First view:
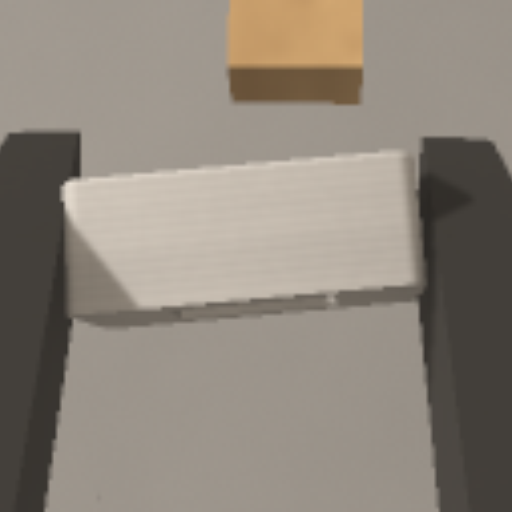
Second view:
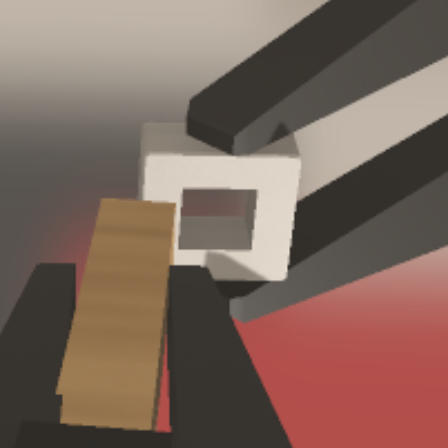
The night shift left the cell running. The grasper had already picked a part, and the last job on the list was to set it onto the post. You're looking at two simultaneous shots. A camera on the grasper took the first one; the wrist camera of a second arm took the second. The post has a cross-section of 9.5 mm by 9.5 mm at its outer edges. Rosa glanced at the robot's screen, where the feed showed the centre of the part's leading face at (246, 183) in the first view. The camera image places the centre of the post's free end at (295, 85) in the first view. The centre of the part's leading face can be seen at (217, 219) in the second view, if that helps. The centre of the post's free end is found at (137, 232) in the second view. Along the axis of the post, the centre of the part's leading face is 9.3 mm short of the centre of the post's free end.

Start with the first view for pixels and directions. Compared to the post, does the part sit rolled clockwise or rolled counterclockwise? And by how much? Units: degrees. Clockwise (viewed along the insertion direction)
counterclockwise, 2°
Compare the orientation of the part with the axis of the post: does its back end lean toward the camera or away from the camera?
away
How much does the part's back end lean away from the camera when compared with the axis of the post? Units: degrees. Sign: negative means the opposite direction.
7
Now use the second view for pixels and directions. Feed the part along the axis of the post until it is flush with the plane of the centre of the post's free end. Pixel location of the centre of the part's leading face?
(215, 258)
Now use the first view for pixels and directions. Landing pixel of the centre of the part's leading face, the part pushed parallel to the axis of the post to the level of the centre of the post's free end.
(250, 43)
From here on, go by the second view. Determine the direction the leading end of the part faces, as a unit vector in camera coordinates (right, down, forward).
[0.04, 0.41, -0.91]
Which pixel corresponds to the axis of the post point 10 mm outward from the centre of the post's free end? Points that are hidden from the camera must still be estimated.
(144, 193)
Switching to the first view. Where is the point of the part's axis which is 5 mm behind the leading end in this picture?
(252, 263)
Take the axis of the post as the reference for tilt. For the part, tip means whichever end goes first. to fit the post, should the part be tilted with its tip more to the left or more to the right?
right
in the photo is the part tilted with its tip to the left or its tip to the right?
left
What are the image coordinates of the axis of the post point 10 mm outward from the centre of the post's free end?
(293, 228)
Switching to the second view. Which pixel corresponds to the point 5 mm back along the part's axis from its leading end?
(213, 198)
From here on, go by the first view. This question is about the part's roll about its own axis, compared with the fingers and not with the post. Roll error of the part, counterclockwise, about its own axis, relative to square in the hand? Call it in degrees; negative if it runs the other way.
3
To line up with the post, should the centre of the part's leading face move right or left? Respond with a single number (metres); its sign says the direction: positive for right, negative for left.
0.003
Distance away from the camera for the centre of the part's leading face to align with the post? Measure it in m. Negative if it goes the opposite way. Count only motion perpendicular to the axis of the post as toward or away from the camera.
0.010
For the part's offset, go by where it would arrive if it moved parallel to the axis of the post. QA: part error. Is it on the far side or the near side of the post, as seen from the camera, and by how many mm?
Near side, 10 mm
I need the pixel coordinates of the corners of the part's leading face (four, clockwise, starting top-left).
(60, 180), (413, 148), (406, 185), (103, 212)
